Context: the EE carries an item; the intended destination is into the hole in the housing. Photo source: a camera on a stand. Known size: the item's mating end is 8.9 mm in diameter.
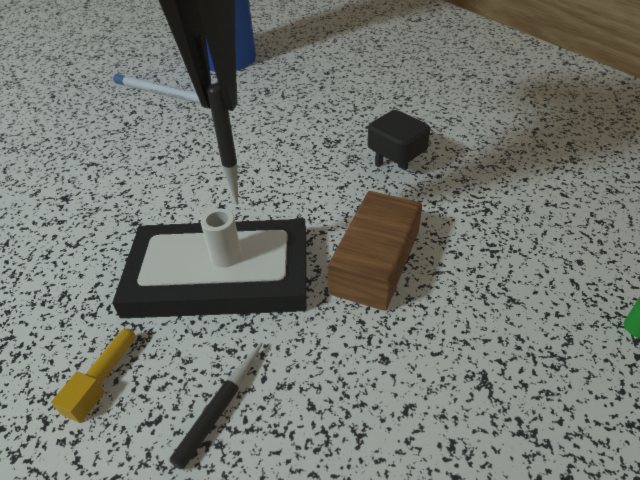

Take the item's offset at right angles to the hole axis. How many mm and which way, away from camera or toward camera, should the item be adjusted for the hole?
9 mm toward the camera.

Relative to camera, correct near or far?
Near

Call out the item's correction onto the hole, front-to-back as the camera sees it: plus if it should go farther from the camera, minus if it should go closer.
-9 mm

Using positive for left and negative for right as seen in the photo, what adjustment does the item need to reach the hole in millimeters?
+14 mm
